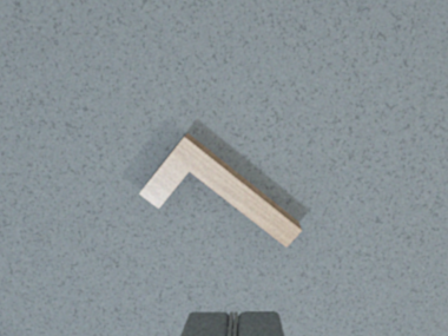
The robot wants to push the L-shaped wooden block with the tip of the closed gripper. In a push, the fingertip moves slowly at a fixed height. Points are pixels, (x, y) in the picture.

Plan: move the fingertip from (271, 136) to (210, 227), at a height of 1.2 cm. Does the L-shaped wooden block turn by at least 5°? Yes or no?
Yes
